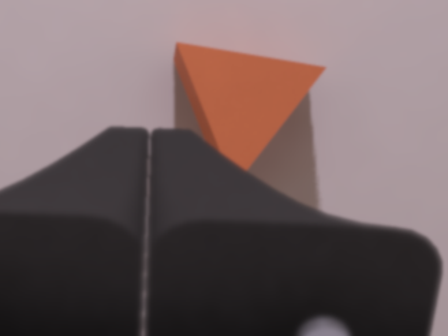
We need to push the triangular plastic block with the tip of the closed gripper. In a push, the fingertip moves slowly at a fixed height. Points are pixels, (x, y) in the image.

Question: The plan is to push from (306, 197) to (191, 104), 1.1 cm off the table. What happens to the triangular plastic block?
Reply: It slides, and turns clockwise by about 65° (seen from above).
